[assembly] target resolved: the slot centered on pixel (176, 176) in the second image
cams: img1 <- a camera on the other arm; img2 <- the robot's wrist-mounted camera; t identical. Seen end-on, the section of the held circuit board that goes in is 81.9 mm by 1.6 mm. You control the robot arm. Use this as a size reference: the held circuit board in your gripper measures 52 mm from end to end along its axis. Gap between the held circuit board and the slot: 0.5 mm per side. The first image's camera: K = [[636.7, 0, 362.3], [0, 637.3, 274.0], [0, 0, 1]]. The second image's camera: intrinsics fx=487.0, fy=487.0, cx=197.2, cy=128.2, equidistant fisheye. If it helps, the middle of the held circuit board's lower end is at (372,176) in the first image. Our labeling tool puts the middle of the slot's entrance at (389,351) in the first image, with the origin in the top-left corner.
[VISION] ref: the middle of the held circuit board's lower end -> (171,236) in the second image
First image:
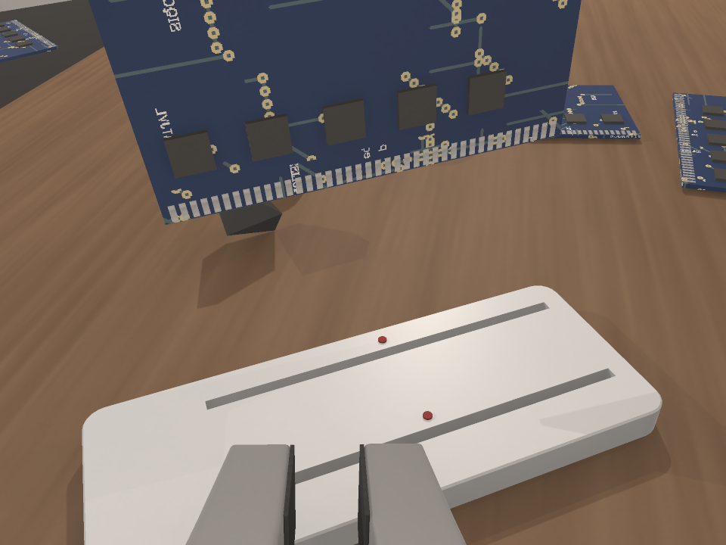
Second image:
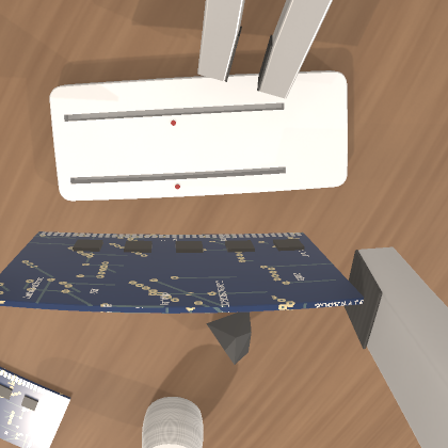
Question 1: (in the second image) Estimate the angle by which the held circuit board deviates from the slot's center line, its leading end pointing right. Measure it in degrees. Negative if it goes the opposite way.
-2

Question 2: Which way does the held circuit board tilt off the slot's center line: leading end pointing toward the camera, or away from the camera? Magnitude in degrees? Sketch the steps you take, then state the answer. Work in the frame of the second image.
If it were straight, the held circuit board would be seen about 22° from end-on
It's seen about 17° from end-on
Its tail end leans 22 - 17 = 5° toward the camera, so its leading end points away from the camera
=> away, 5°

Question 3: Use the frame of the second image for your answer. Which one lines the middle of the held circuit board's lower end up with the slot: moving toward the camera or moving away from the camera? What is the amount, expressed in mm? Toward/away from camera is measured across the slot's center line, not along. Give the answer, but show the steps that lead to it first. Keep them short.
The second image: leading end at (171,236), slot at (176,176)
The first image: leading end at (372,176), slot at (389,351)
Let g be the gap along the axis, d the offset away from the second image's camera, and s the offset to the right in the second image
s ≈ 0.9 mm
In the second image it looks 18.5 mm out along the axis: 0.25 g + 0.97 d - 0.01 s = 18.5
In the first image it looks 34.7 mm out along the axis: 0.72 g + 0.68 d - 0.12 s = 34.7
Solving: g = 40.1 mm, d = 8.8 mm
=> toward, 8.8 mm

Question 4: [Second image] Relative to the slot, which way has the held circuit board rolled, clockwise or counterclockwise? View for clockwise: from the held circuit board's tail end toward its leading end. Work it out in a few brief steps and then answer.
Across its leading end, its midline runs from (45,234) to (297,234)
Matched to the slot, that would run from (45,242) to (297,226)
So it's rolled about 4° clockwise
=> clockwise

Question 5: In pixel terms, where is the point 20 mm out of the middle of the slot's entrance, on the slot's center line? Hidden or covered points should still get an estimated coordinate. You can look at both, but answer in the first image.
(387,281)

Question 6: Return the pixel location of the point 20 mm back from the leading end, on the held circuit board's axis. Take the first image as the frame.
(366,81)

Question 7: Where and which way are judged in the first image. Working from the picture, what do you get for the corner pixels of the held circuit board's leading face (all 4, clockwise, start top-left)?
(175,218), (547,134), (551,138), (175,223)

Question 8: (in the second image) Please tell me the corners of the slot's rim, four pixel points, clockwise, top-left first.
(72,177), (283,166), (283,173), (73,183)

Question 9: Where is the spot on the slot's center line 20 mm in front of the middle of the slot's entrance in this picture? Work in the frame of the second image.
(174,191)

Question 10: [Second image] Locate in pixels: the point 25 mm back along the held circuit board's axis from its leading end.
(171,265)

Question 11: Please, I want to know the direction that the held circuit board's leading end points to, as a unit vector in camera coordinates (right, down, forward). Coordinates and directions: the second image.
[-0.05, -0.07, 1.00]

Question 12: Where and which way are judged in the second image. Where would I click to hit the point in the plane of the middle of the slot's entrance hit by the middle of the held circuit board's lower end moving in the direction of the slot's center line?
(176,198)

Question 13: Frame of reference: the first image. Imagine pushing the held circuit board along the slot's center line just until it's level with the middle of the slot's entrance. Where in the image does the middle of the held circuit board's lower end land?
(378,327)
